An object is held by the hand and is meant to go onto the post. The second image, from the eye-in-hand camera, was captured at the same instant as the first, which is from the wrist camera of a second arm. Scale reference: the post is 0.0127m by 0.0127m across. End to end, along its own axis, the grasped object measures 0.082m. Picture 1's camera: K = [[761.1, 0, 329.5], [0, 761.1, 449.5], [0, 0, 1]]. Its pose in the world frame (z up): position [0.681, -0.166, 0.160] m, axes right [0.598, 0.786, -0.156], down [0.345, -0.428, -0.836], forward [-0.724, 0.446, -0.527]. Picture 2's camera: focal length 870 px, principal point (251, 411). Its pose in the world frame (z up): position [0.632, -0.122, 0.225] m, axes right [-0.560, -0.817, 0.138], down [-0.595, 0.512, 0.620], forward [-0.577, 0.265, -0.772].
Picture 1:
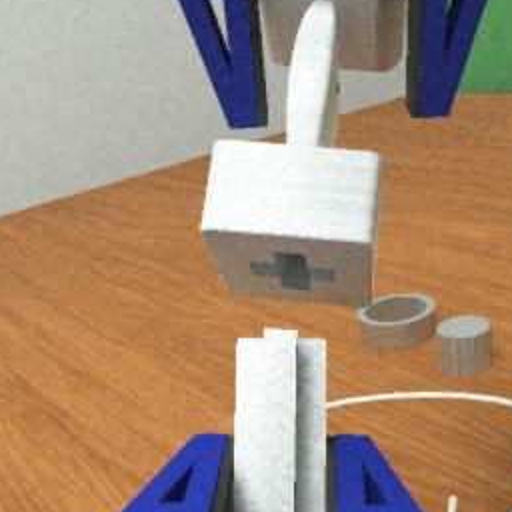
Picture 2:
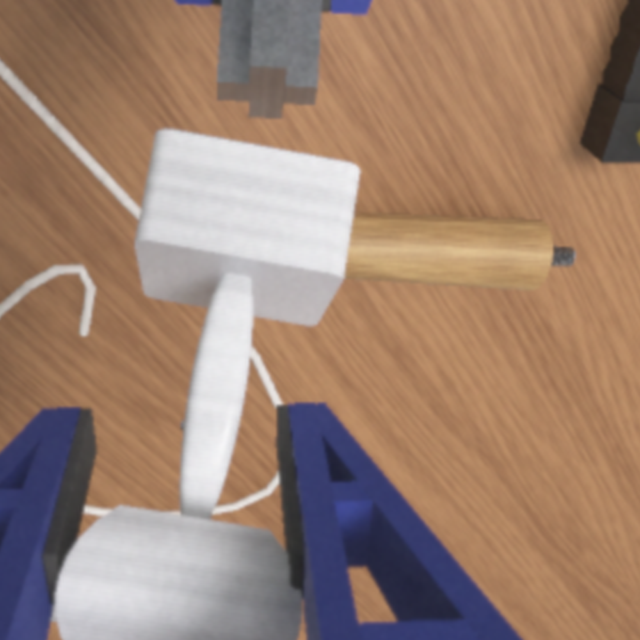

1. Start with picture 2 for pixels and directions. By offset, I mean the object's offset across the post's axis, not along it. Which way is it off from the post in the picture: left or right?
Left
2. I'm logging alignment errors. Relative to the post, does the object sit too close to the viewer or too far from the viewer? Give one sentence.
It sits too far from the viewer.
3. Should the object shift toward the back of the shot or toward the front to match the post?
Toward the front
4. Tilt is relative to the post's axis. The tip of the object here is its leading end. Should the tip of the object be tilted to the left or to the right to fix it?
The tip should be tilted to the left.
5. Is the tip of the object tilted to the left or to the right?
The tip is tilted to the right.
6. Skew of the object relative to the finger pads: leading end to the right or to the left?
Right
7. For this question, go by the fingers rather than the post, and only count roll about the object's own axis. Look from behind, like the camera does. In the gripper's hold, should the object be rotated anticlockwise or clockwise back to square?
It should be rotated anticlockwise by 3 degrees.
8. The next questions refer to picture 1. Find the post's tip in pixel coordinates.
(282, 344)
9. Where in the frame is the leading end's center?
(292, 272)
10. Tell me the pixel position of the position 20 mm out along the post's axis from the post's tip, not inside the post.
(285, 216)
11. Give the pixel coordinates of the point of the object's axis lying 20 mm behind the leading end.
(308, 152)
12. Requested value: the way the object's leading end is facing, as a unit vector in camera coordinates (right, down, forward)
[-0.11, 0.98, -0.18]
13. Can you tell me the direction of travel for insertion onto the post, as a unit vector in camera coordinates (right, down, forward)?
[-0.01, 0.98, -0.18]
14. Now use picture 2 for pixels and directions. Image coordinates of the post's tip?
(266, 93)
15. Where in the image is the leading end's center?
(252, 186)
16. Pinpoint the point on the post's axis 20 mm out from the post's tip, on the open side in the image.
(258, 244)
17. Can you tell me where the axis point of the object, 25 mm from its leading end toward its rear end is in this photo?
(219, 377)
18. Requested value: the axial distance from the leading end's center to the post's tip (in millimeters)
11.8 mm
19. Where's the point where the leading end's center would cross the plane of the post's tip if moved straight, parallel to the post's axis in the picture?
(256, 99)
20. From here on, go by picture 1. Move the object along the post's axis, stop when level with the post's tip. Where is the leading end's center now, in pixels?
(291, 347)
